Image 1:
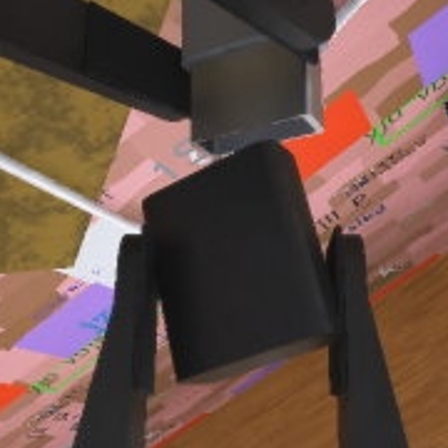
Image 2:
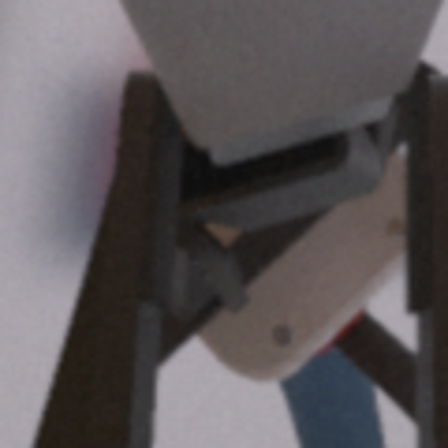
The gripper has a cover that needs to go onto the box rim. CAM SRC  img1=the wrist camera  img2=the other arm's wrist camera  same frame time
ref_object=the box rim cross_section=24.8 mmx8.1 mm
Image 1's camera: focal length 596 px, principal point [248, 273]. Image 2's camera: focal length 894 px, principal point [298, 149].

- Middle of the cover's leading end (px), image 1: [216, 180]
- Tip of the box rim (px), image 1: [255, 137]
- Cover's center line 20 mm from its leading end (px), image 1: [240, 280]
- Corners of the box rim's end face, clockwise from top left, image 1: [187, 143], [310, 113], [326, 131], [209, 158]
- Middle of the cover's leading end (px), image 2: [247, 151]
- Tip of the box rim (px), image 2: [294, 113]
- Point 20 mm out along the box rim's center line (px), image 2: [295, 146]
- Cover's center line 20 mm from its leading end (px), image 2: [280, 168]
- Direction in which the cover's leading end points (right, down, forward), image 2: [-0.22, -0.15, -0.96]
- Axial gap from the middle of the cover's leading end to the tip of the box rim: 7.5 mm
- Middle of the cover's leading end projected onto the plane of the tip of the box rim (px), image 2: [244, 139]
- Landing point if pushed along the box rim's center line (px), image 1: [216, 143]
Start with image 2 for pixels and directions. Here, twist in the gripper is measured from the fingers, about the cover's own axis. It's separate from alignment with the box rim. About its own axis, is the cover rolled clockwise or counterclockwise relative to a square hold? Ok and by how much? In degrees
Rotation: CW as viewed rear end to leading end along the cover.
28.5° counterclockwise
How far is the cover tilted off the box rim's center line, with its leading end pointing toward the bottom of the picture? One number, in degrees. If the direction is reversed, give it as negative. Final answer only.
+4.3
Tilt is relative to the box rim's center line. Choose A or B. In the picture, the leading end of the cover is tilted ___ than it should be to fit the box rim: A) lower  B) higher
A
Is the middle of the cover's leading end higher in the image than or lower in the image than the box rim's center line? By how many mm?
3.6 mm lower
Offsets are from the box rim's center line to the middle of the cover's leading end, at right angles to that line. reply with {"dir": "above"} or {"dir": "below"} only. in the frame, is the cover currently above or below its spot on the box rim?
{"dir": "below"}
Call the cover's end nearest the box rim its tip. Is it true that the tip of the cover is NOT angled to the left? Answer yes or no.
no
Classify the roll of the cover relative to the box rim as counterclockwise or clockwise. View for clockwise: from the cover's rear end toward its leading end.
Counterclockwise
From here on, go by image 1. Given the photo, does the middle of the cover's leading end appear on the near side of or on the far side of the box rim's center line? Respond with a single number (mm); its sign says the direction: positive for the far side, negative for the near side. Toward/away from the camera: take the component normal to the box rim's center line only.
+2.1
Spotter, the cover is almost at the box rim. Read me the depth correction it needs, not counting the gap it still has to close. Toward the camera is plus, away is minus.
+2.1 mm
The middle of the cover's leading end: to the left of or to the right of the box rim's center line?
Left
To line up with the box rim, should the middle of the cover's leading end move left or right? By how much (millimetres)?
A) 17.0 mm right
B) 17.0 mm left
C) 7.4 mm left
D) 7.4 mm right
D
